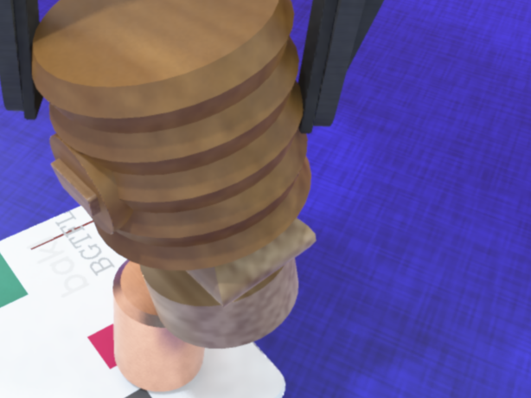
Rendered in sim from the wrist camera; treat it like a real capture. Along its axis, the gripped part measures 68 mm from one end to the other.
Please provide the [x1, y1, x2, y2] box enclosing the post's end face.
[120, 249, 205, 315]
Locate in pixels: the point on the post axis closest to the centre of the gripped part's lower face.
[164, 260]
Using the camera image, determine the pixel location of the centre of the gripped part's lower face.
[225, 288]
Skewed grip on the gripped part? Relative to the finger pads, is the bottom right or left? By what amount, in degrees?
15° right
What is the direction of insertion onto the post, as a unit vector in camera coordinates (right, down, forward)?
[-0.03, 0.68, 0.73]
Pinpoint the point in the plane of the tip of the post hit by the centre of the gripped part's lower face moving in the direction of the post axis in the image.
[221, 309]
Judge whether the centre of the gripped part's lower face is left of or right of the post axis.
Right
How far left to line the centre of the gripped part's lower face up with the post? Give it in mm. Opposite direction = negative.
+14.1
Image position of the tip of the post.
[163, 281]
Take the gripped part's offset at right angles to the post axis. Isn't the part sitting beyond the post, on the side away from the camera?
No
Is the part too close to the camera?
Yes.
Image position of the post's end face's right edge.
[205, 285]
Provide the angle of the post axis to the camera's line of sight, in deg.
39
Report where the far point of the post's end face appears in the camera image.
[167, 249]
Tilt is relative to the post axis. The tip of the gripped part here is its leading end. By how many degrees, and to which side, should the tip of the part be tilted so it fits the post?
15° to the left
